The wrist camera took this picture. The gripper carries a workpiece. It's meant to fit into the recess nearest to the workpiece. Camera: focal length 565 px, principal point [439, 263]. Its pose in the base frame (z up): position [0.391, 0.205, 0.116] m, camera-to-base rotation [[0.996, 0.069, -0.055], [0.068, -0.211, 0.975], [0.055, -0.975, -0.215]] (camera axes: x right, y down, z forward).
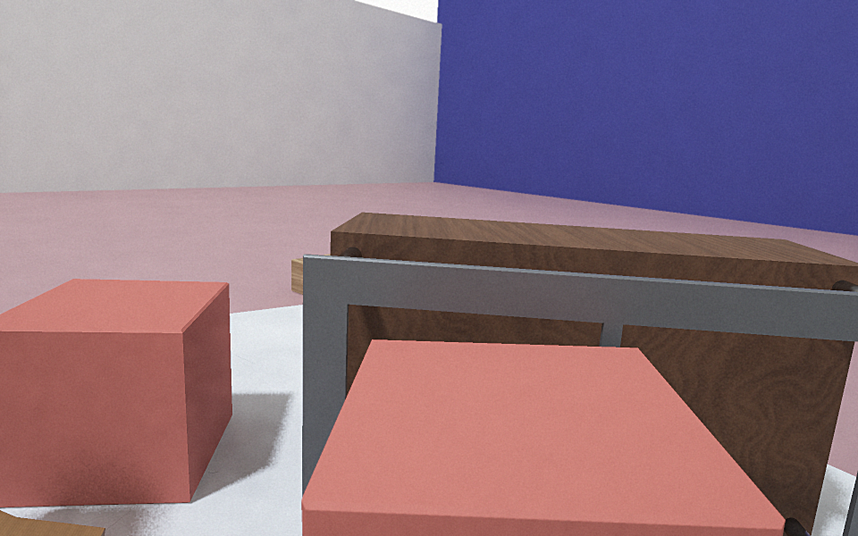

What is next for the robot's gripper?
Twist the workpiece 2 deg clockwise, as seen from its rear end. Move the workpiece 7.5 mm left and 3.8 mm toward the camera. Then guide it straight in.

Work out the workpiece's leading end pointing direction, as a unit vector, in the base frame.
[-0.03, 1.00, 0.00]

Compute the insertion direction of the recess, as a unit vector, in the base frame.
[0.00, 1.00, 0.00]

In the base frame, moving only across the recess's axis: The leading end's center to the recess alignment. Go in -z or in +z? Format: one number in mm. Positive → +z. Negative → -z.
+3.2

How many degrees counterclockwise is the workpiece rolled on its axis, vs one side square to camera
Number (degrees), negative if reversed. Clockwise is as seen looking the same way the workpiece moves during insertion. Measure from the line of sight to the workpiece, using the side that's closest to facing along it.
-9

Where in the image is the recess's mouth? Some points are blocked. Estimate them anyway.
[465, 430]

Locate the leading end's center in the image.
[498, 461]

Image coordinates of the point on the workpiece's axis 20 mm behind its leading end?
[505, 518]

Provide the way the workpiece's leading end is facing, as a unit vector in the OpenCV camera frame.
[0.04, -0.21, 0.98]

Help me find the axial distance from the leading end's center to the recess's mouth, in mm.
6.9 mm

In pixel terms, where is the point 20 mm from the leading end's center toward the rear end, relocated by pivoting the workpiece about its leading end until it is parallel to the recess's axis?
[501, 518]

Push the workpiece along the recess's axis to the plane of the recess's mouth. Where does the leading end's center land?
[497, 445]
